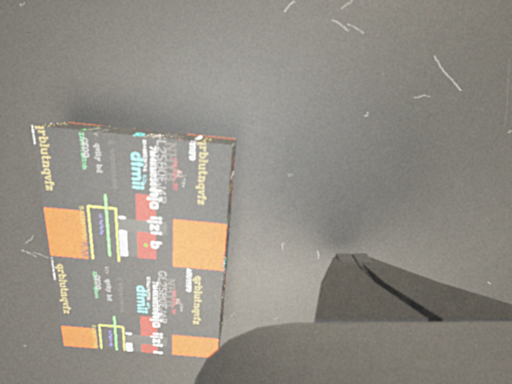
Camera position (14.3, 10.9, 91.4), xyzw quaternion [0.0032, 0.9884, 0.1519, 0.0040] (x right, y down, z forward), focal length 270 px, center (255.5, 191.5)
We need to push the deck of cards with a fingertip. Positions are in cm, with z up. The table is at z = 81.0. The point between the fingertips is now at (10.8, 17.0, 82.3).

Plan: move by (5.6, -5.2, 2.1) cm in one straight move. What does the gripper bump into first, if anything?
Nothing
